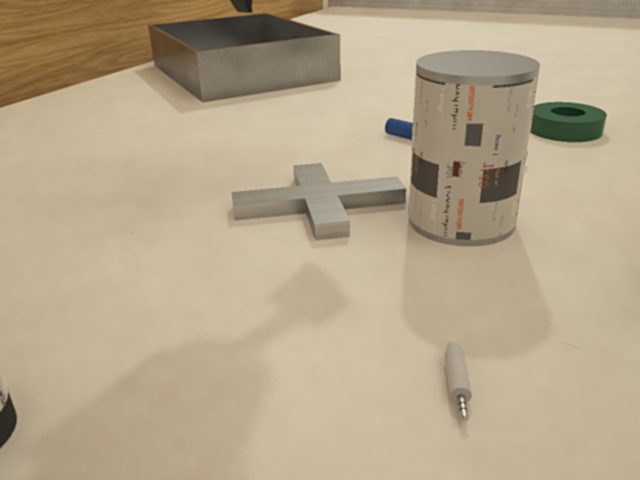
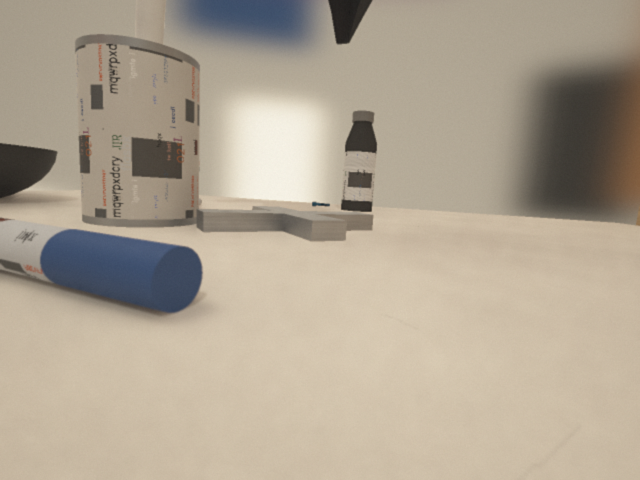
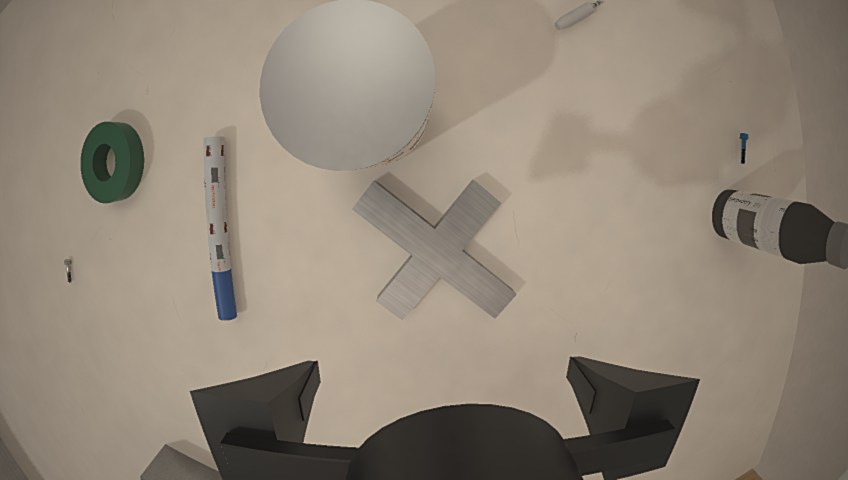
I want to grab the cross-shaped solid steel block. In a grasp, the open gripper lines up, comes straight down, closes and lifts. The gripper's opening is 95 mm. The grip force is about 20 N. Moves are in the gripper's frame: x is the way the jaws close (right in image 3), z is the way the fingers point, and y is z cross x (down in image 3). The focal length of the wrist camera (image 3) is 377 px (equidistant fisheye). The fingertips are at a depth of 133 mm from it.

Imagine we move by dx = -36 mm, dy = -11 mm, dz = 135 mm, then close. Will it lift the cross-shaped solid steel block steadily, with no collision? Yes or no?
No

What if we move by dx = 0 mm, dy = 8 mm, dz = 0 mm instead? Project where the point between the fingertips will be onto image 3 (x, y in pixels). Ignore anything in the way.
[445, 391]

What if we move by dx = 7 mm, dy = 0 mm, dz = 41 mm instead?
[455, 326]

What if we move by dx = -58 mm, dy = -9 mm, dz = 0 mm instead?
[288, 348]

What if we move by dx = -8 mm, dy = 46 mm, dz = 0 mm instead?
[423, 460]

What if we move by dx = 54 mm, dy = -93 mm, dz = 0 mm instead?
[607, 118]

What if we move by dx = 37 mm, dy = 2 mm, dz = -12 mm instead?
[549, 391]

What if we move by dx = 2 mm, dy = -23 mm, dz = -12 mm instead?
[457, 332]

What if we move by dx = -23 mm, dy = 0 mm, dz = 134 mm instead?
[400, 269]
